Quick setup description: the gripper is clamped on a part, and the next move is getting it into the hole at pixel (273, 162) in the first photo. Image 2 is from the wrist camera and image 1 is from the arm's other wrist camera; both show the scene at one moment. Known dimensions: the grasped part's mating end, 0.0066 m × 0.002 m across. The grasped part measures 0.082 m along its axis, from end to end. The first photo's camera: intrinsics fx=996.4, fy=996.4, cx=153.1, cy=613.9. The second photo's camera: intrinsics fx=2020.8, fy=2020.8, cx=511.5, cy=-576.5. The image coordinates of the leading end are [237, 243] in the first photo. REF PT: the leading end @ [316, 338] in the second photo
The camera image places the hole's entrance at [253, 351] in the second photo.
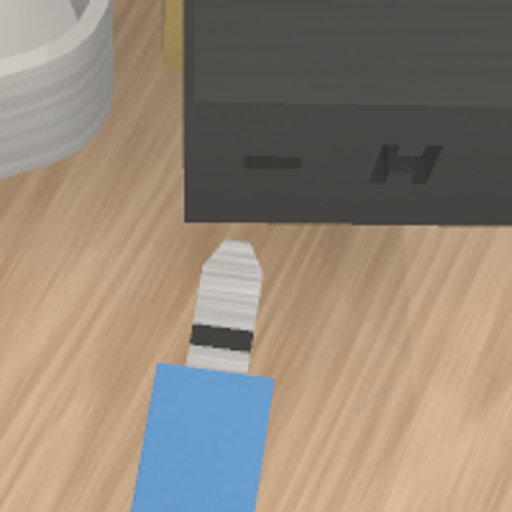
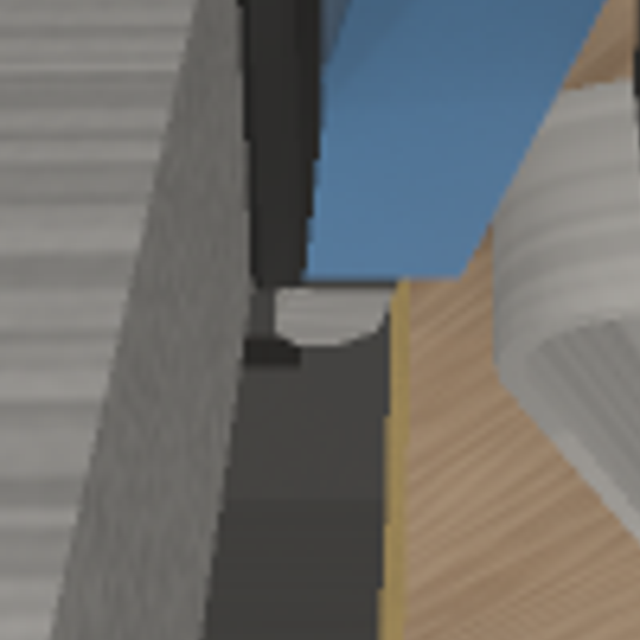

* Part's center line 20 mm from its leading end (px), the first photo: [210, 409]
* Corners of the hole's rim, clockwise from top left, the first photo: [245, 156], [303, 157], [300, 169], [243, 168]
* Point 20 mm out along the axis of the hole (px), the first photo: [277, 319]
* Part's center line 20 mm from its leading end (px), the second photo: [368, 214]
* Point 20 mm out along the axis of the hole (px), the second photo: [243, 237]
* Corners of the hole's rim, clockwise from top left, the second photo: [206, 335], [301, 335], [300, 367], [204, 367]
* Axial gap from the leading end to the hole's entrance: 12.9 mm
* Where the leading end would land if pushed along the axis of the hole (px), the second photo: [317, 406]
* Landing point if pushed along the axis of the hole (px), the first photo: [235, 140]
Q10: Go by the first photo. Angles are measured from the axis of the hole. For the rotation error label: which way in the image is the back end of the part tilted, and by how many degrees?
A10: Left, 9°
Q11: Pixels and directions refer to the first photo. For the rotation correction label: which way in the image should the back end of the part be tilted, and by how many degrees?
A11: Right, 9°
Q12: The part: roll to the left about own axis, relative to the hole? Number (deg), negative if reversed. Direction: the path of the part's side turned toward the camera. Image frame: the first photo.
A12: 3
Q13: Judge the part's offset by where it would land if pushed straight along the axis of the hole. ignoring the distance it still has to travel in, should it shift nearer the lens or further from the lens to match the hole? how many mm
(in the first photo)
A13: further from the lens, 4.4 mm
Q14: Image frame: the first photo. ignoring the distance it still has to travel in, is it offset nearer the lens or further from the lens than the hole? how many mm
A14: nearer the lens, 4.4 mm
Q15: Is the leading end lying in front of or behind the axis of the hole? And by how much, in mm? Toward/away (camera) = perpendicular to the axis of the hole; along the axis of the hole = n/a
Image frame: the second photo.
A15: 4.3 mm in front
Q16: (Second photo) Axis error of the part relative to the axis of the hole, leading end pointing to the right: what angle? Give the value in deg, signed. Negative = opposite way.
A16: -9
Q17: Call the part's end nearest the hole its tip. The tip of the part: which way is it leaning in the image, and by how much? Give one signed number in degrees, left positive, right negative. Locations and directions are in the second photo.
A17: 9°
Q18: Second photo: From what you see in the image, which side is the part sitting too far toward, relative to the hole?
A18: The right
